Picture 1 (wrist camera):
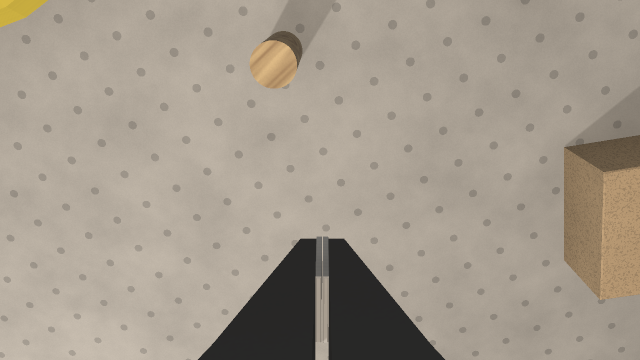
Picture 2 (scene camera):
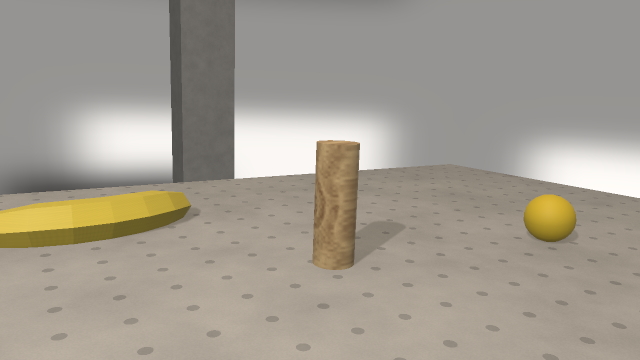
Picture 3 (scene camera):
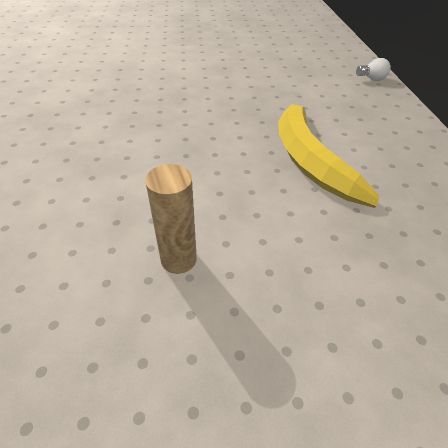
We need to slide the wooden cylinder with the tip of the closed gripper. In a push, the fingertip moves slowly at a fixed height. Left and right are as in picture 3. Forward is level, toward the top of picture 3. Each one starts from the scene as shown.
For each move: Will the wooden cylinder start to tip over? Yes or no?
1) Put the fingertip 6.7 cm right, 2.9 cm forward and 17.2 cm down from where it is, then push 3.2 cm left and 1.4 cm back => Yes
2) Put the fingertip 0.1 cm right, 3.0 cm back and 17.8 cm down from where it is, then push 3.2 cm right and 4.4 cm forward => Yes
